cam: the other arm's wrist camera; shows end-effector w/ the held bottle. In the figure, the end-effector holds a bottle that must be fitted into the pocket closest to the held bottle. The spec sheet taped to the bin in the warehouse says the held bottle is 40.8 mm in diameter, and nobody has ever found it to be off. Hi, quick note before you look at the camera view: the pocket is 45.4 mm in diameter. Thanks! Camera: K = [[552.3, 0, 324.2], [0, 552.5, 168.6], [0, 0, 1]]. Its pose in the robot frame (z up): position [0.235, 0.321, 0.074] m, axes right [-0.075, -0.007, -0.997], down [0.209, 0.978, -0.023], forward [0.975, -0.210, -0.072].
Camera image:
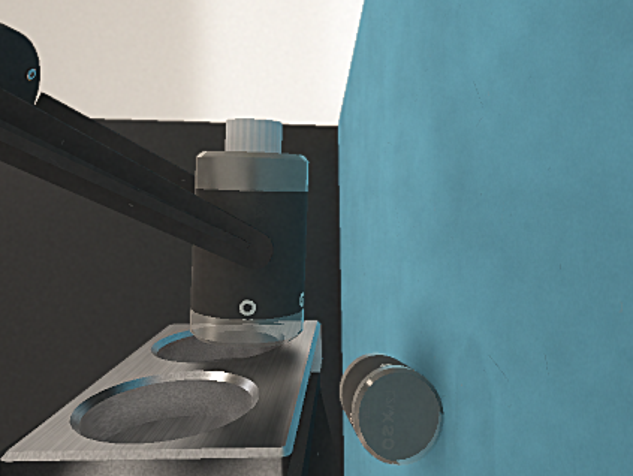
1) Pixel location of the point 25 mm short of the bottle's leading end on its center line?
[249, 263]
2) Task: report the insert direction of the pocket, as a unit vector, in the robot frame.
[0.18, 0.98, -0.06]
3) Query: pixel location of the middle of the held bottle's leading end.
[247, 332]
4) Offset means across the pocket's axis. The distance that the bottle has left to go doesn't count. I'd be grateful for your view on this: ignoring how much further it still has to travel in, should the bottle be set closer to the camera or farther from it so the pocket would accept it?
farther
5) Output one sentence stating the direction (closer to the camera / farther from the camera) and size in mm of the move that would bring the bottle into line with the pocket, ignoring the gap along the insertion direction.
Move it 9.8 mm farther from the camera.
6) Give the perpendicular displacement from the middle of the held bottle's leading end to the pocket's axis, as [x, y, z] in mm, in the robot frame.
[8.7, -0.9, 11.2]
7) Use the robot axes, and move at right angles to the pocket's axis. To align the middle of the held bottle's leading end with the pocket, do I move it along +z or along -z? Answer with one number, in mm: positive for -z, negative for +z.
-11.2
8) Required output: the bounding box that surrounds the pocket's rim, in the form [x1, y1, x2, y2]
[156, 325, 279, 360]
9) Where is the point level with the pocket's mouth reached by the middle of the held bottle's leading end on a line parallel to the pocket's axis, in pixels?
[247, 346]
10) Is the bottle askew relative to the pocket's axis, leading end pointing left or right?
Left
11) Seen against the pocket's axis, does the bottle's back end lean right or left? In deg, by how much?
4.0 degrees right
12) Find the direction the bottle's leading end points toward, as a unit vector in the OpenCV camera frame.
[-0.03, 1.00, -0.02]
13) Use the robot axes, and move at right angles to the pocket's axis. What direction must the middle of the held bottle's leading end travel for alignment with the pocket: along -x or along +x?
+x
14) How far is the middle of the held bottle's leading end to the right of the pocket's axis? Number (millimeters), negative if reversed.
+10.2
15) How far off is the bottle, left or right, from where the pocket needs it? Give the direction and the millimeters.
10.2 mm right
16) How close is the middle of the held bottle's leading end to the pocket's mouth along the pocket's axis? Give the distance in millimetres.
4.9 mm
